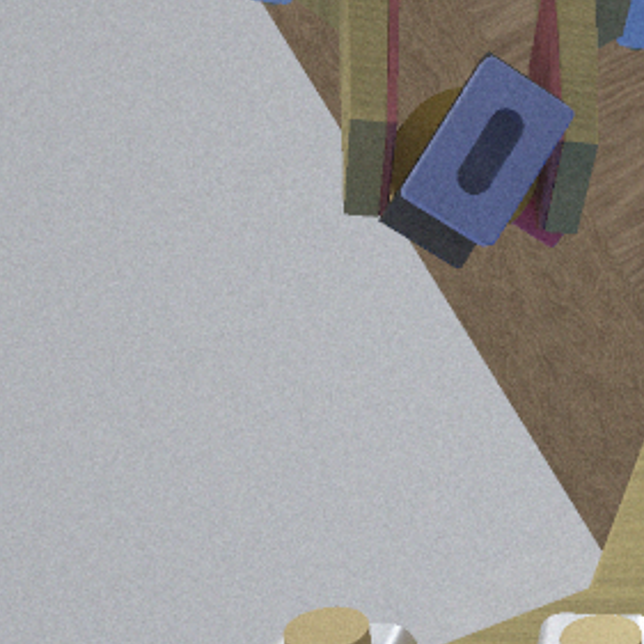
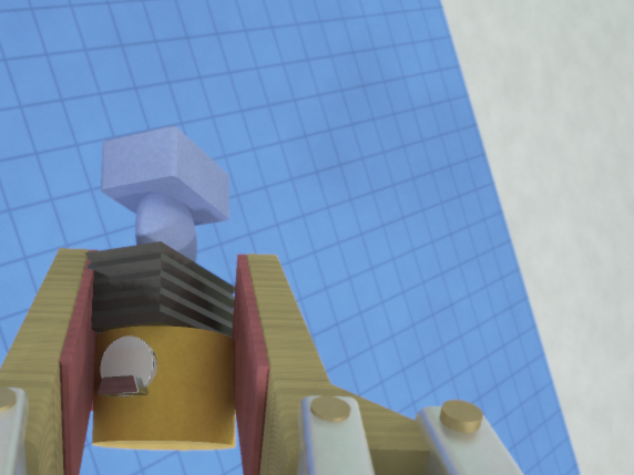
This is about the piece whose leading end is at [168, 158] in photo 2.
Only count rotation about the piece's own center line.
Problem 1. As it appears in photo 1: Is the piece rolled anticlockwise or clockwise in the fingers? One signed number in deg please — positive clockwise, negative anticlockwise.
28.0

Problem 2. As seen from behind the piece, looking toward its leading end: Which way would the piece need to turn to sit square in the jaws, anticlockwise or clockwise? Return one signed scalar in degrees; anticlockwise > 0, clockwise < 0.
-28.0

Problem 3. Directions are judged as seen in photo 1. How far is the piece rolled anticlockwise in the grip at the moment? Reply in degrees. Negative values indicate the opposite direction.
-28.0

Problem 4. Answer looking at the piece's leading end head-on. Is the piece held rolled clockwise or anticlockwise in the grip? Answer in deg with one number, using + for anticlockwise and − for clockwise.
-28.0
